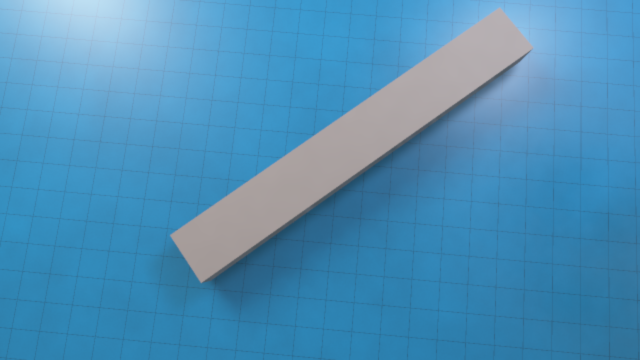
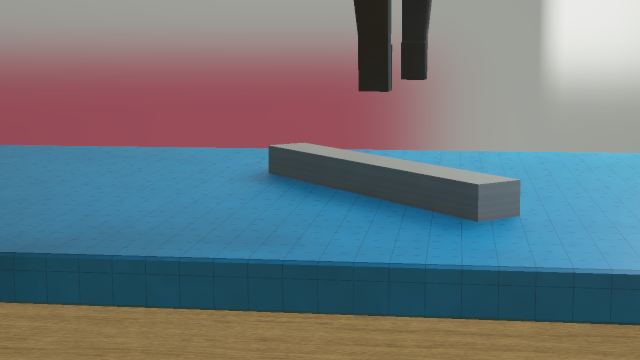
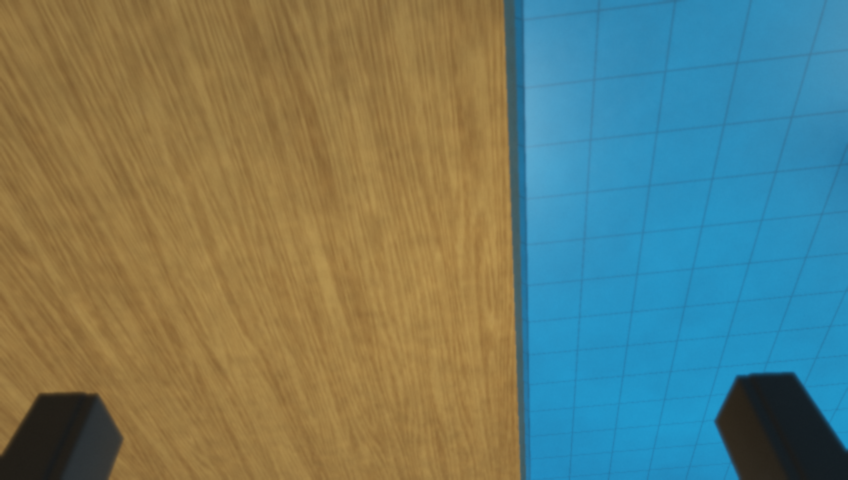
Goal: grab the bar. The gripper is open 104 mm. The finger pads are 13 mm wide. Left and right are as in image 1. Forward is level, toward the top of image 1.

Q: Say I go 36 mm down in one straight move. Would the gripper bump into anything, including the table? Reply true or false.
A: false
